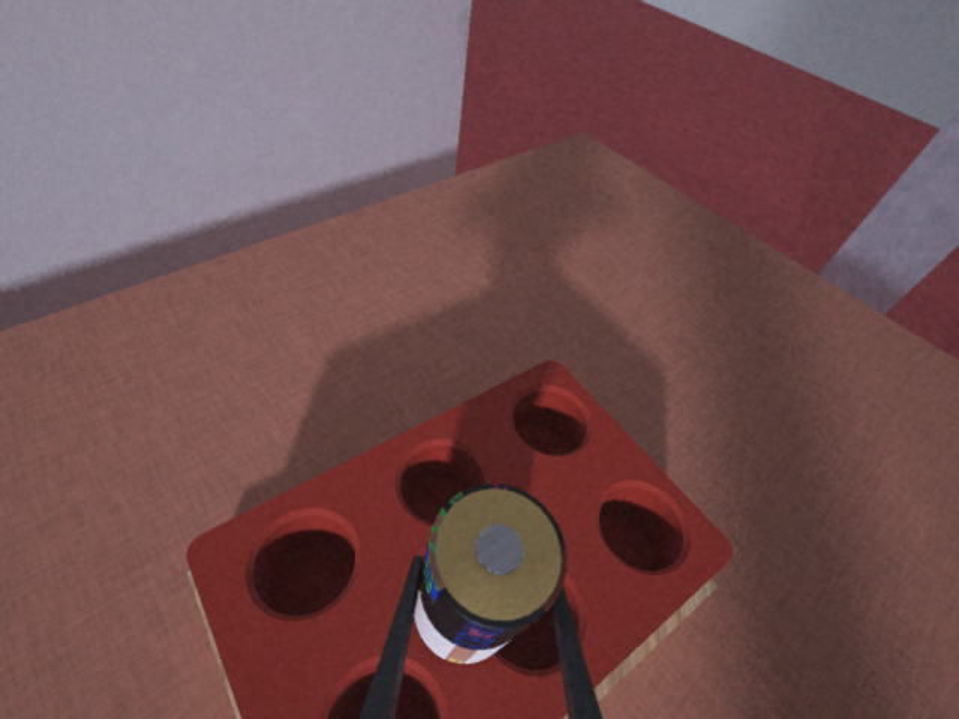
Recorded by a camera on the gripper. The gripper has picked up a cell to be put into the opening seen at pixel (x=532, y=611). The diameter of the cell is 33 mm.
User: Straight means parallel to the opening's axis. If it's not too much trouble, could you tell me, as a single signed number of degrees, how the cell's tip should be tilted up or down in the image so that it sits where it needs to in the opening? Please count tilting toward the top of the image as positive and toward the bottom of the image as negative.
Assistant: -2°

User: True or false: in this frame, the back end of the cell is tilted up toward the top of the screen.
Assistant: False

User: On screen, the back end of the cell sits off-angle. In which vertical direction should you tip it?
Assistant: Up

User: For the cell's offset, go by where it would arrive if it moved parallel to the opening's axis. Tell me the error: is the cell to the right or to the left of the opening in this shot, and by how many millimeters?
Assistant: To the left, 24 millimeters

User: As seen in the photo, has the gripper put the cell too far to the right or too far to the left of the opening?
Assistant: It has put it too far to the left.

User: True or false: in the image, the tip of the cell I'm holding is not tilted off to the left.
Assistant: False

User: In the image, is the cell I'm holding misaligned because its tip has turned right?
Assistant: No
